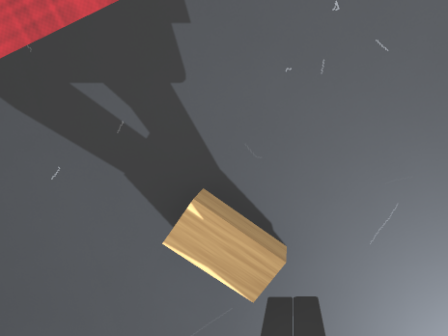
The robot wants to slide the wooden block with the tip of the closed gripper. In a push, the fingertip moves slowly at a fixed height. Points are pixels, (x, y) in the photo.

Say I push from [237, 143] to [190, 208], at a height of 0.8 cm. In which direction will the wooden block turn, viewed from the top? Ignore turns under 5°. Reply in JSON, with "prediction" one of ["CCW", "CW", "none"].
{"prediction": "CCW"}
